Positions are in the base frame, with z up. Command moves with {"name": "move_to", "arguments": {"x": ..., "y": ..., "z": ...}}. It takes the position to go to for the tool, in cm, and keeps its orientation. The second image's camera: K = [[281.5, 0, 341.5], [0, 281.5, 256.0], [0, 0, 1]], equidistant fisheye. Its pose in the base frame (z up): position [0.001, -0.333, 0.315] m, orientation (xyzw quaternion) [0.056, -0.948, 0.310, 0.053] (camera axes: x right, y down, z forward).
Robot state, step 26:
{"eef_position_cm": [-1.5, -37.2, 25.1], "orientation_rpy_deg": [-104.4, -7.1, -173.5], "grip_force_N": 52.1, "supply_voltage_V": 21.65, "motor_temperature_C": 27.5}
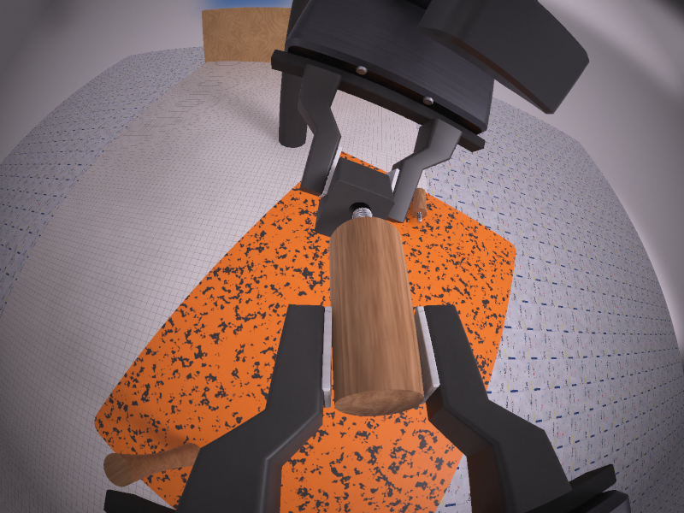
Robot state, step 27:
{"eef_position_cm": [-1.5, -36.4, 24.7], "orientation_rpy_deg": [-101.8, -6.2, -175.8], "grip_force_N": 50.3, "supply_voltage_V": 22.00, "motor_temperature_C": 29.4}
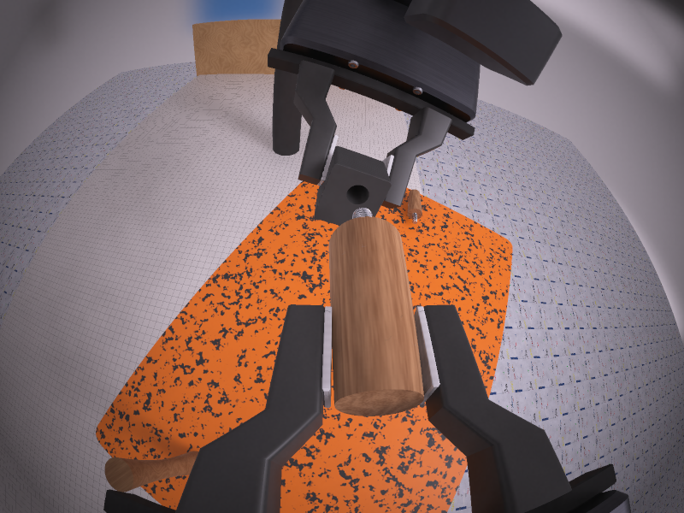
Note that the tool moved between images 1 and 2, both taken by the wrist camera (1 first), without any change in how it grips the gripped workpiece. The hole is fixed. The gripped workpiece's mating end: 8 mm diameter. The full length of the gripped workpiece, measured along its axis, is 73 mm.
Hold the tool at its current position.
{"name": "move_to", "arguments": {"x": -1.5, "y": -36.4, "z": 24.7}}
